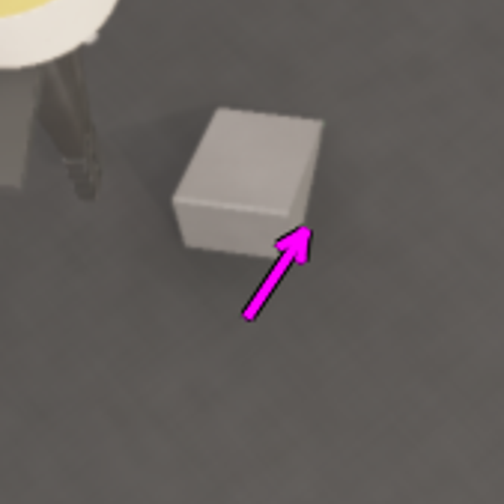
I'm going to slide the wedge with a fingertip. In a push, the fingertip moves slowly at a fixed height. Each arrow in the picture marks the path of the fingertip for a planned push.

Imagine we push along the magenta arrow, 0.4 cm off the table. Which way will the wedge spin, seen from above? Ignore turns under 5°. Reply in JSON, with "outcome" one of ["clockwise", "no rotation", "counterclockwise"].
{"outcome": "counterclockwise"}
